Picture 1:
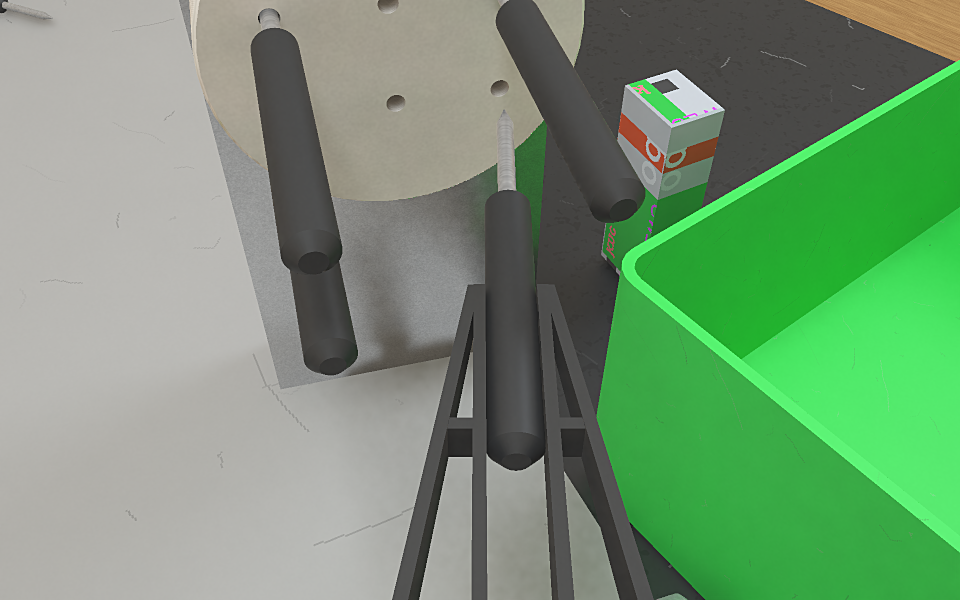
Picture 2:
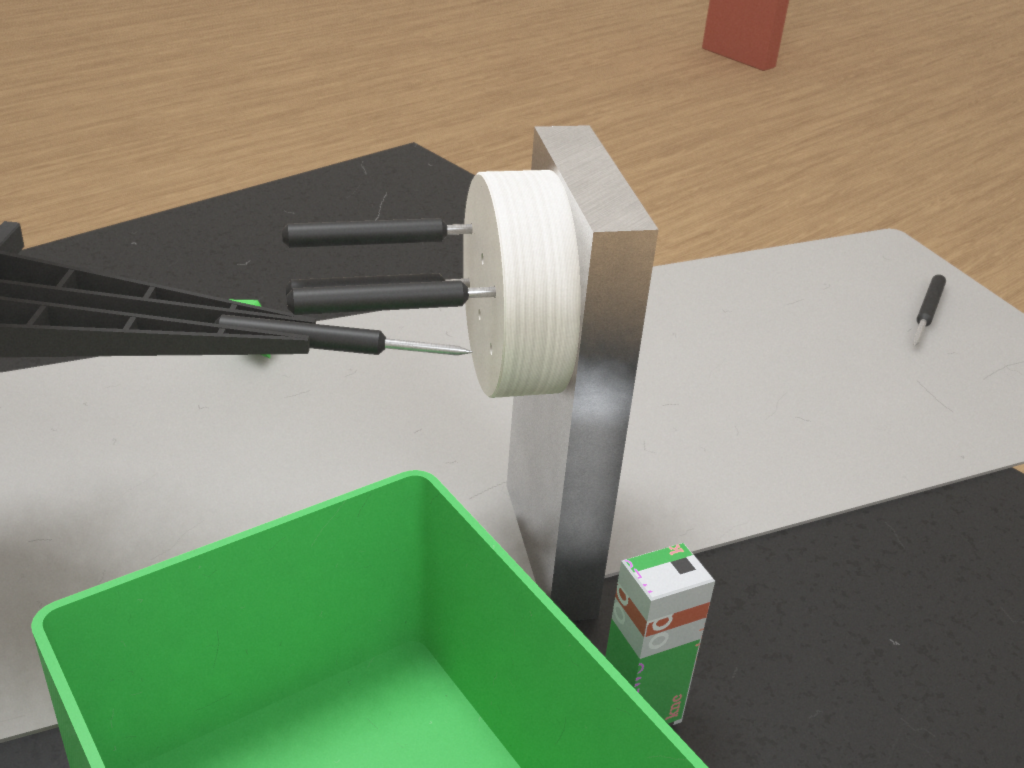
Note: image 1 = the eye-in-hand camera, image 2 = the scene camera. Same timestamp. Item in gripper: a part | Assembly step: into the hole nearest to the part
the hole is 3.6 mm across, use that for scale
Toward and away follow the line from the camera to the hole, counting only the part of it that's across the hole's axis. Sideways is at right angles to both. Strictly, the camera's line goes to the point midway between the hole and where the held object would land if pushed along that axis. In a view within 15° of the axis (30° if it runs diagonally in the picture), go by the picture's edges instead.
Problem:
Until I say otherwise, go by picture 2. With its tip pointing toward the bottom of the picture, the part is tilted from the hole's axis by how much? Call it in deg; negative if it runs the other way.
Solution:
9
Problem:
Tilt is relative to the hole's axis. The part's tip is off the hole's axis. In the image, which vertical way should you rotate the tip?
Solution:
Up
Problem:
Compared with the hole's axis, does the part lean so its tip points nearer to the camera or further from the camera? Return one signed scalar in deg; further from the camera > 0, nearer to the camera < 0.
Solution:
-11
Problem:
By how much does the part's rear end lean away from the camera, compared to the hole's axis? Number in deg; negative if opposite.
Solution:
11
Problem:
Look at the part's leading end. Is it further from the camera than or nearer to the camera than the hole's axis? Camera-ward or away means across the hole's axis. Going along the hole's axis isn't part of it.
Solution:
further
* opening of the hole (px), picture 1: [499, 88]
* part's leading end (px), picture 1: [504, 110]
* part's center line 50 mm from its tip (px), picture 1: [510, 302]
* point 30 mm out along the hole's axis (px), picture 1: [546, 187]
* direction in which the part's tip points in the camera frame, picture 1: [0.00, -0.71, 0.70]
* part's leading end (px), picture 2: [472, 352]
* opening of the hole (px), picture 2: [491, 348]
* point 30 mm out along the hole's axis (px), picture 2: [391, 354]
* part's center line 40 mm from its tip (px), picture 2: [340, 338]
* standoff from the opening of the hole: 5.5 mm
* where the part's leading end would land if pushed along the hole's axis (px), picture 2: [490, 351]
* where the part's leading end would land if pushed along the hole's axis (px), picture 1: [496, 94]
